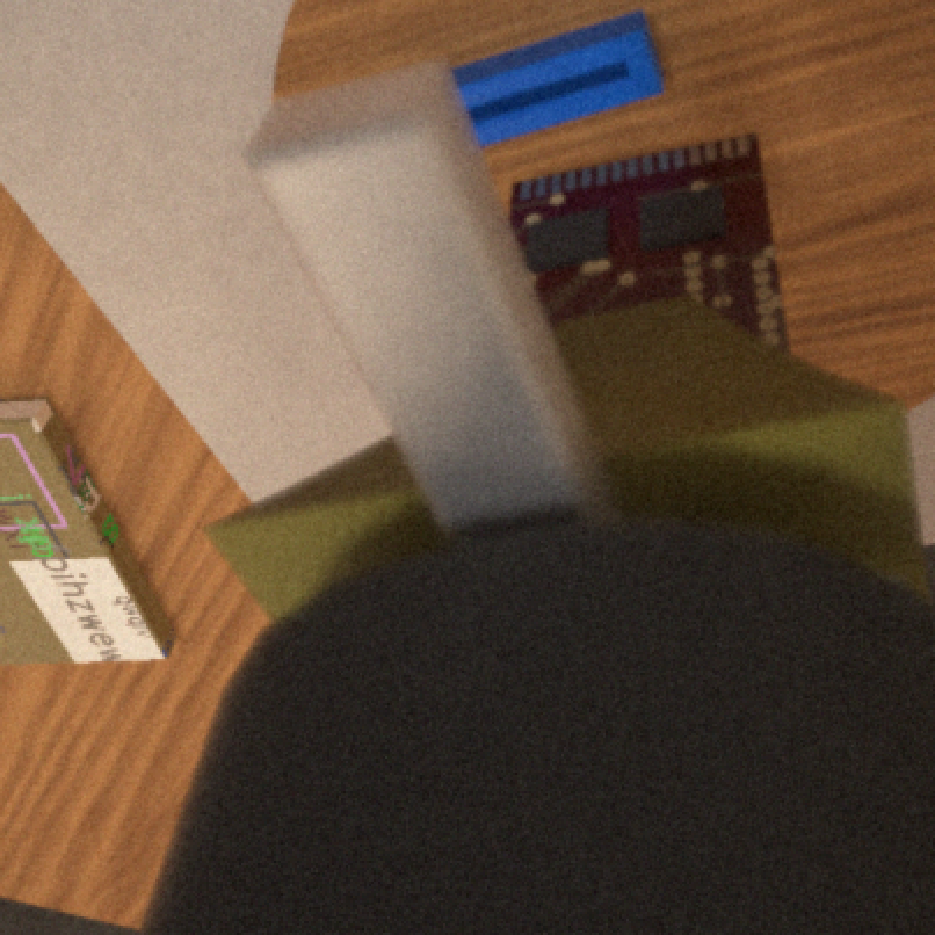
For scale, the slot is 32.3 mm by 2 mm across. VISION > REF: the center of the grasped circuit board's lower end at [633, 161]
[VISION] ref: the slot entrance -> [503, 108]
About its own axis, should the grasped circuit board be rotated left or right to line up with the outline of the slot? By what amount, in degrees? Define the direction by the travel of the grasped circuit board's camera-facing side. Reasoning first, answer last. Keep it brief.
Across its tip, its midline runs from [514, 186] to [757, 136]
Matched to the slot, that would run from [517, 192] to [756, 129]
So it's rolled about 3° right
Answer: left, 3°
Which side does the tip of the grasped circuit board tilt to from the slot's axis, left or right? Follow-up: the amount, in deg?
left, 2°
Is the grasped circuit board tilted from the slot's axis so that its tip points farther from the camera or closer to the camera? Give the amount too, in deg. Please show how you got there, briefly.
If it were straight, the grasped circuit board would be seen about 29° from end-on
It's seen about 38° from end-on
Its tail end leans 38 - 29 = 9° farther from the camera, so its tip points closer to the camera
Answer: closer, 9°
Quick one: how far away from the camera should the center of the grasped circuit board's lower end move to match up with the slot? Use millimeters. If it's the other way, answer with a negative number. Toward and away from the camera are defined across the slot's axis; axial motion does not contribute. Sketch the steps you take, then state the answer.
Tip at [633, 161], slot at [503, 108]
Gap along the axis ≈ 0.7 mm
Pushed straight in, it lands at [633, 159]
Its miss has a component of 35.4 px farther from the camera
Scale that way ≈ 7.14 px/mm
Offset = 35.4 / 7.14 = 5.0 mm
Answer: -5.0
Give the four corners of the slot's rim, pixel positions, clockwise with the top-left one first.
[381, 137], [625, 64], [630, 78], [388, 151]
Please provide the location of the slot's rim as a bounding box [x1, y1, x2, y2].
[381, 64, 630, 151]
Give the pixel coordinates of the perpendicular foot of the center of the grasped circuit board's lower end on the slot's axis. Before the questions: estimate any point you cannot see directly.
[503, 111]
